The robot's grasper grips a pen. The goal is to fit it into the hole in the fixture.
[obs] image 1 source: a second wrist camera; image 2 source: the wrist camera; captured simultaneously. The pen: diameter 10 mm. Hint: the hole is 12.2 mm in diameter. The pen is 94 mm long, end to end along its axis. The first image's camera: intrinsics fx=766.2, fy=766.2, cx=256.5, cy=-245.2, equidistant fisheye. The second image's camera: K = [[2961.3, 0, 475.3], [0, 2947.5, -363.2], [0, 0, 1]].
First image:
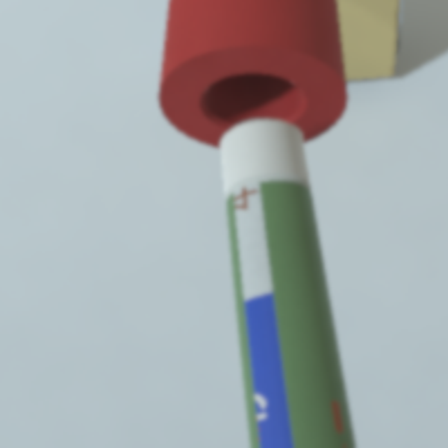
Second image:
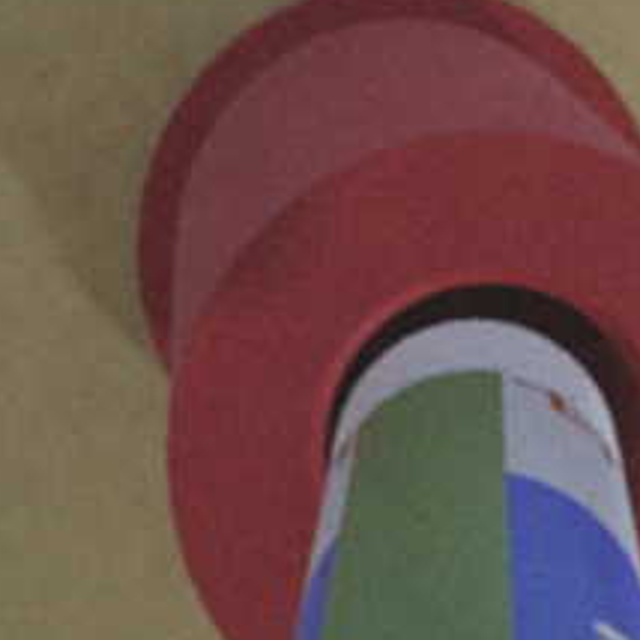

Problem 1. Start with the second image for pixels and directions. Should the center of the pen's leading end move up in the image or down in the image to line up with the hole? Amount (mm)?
Down, 0.8 mm

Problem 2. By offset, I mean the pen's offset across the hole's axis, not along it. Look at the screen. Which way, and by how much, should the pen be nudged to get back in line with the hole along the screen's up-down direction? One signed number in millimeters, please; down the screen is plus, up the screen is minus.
+0.8 mm

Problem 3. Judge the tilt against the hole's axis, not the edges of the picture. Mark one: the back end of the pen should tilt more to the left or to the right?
right

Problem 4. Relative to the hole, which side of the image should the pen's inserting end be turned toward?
Left

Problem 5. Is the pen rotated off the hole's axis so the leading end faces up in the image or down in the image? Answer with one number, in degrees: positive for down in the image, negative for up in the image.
0
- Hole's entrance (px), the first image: (253, 104)
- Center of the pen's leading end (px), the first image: (260, 136)
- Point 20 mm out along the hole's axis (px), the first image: (253, 245)
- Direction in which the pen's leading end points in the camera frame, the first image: [-0.10, -0.48, 0.87]
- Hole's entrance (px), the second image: (488, 450)
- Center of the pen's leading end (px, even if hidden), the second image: (475, 456)
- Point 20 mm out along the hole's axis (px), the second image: (553, 604)
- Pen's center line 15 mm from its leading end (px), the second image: (475, 570)
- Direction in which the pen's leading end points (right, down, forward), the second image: [0.00, 0.04, 1.00]
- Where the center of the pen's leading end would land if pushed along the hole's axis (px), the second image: (464, 428)
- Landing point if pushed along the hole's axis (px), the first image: (260, 107)
